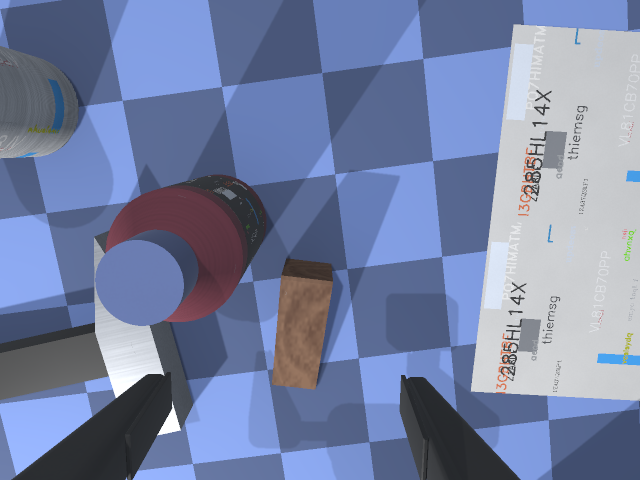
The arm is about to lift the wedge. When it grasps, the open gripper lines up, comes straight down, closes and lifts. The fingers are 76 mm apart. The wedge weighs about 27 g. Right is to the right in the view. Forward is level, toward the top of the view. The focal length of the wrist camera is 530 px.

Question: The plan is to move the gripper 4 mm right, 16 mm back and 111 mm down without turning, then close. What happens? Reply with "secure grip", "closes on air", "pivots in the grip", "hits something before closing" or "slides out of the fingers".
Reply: secure grip
